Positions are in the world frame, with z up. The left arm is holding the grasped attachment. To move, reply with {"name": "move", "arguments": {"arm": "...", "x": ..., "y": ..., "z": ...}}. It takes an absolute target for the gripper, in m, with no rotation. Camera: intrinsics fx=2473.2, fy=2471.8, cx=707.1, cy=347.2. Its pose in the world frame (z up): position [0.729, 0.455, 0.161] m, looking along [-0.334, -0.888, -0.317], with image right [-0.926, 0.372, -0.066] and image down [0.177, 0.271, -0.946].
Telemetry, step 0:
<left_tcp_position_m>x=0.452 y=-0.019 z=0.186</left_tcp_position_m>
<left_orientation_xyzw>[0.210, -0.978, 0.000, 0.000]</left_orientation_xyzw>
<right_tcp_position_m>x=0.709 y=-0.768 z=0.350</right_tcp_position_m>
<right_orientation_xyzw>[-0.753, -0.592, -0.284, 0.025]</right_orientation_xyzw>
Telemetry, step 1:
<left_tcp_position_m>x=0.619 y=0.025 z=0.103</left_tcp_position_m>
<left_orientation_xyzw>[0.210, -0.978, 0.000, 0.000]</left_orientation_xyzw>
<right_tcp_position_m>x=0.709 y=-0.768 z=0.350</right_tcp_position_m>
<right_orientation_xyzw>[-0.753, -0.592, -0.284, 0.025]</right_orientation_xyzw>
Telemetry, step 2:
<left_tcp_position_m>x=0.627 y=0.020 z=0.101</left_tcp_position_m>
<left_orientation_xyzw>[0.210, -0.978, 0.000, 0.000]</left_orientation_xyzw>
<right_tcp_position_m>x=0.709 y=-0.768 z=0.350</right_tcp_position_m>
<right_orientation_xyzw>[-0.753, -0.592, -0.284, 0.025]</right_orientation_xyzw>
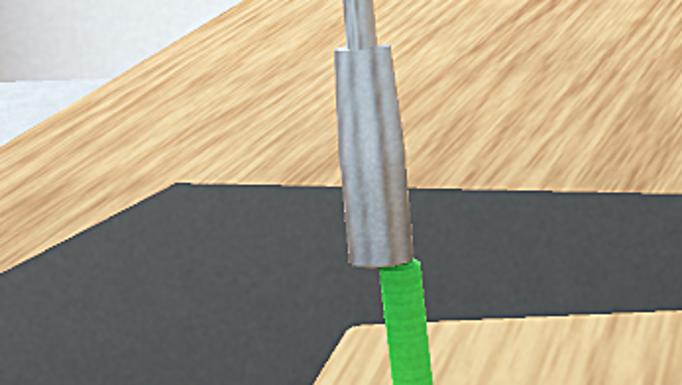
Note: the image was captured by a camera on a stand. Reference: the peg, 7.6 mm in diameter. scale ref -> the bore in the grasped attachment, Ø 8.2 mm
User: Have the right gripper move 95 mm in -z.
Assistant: {"name": "move", "arguments": {"arm": "right", "x": 0.709, "y": -0.768, "z": 0.255}}

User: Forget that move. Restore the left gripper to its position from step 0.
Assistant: {"name": "move", "arguments": {"arm": "left", "x": 0.452, "y": -0.019, "z": 0.186}}

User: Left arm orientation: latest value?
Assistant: [0.210, -0.978, 0.000, 0.000]
